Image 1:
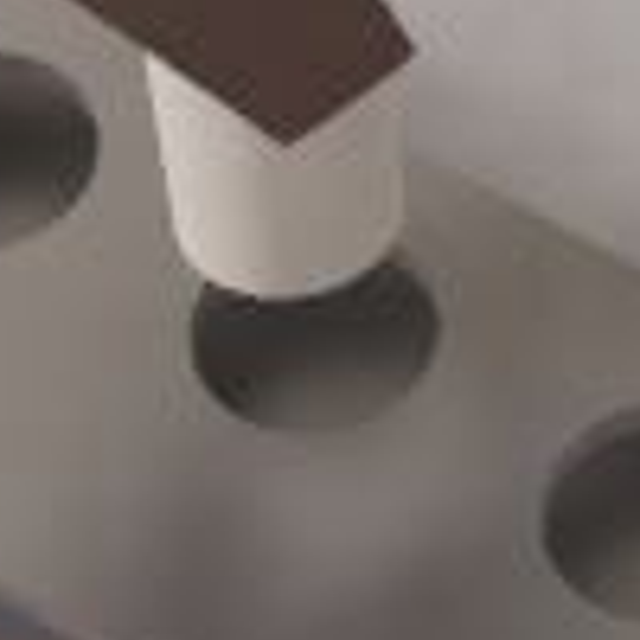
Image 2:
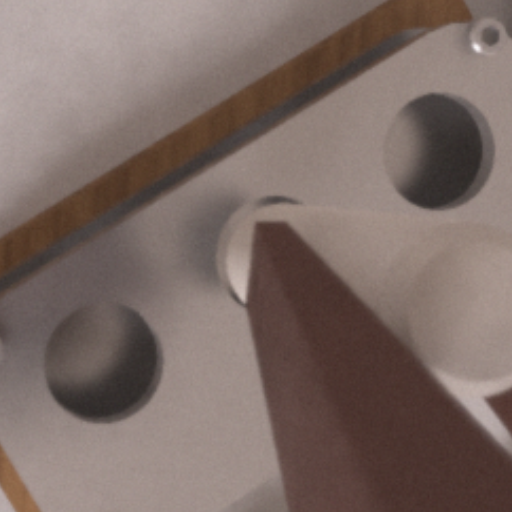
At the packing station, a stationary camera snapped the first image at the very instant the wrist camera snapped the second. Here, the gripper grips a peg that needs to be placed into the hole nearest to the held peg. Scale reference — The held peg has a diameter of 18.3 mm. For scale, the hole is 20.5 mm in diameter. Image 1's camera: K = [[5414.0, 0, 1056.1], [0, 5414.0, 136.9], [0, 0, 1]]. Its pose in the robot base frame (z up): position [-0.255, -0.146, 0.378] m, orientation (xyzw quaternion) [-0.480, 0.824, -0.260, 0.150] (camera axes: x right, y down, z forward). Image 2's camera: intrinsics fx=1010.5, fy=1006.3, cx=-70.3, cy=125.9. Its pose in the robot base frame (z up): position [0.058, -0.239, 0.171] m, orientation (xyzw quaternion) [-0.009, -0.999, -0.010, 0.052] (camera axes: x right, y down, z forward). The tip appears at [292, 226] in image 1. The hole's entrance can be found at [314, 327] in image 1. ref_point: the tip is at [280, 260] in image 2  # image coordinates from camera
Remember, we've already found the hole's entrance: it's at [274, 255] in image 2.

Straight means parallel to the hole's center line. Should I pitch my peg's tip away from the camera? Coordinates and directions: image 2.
No.
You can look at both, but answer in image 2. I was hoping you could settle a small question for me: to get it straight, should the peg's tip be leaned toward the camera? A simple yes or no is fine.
Yes
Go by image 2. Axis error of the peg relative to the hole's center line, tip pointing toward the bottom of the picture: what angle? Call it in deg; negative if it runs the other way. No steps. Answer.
1
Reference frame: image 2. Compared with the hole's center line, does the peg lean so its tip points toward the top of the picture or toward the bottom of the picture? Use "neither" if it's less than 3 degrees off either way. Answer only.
neither
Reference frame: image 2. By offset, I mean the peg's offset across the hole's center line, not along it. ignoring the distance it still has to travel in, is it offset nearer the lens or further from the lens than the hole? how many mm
nearer the lens, 4 mm
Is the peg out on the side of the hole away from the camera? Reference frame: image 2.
No
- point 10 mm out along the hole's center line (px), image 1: [300, 259]
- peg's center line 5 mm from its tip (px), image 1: [285, 185]
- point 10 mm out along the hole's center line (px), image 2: [302, 264]
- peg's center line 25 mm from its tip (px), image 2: [344, 277]
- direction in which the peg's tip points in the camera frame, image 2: [0.00, 0.04, 1.00]
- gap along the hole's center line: 10 mm
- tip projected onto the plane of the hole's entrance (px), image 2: [254, 251]
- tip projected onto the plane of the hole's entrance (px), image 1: [305, 292]
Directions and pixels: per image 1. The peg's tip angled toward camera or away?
toward
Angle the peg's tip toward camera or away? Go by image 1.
away
